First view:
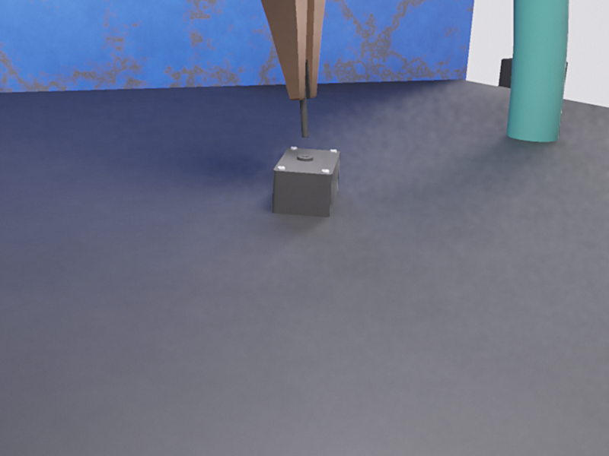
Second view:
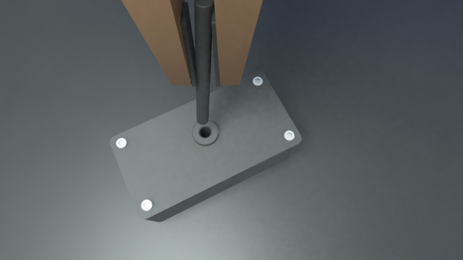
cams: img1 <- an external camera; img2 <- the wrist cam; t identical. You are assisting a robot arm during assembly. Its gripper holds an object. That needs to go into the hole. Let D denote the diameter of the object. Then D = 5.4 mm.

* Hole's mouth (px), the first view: (305, 156)
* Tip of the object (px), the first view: (305, 137)
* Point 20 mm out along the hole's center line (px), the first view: (306, 131)
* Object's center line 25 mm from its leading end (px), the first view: (303, 105)
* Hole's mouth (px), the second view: (205, 131)
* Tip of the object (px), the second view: (202, 119)
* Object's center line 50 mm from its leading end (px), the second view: (203, 38)
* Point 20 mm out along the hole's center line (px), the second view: (201, 117)
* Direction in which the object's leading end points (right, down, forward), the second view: [-0.08, 0.49, 0.87]
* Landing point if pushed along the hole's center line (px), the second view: (205, 130)
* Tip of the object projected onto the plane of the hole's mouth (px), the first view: (304, 156)

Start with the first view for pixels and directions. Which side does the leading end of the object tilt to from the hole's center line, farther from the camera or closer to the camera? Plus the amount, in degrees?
Closer, 10°

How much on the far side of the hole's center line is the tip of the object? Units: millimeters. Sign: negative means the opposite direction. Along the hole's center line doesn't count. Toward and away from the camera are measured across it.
0.4

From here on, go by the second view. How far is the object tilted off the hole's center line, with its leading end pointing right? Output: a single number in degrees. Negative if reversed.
-7

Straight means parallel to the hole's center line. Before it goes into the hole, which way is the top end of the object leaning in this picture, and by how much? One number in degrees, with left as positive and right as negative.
-7°
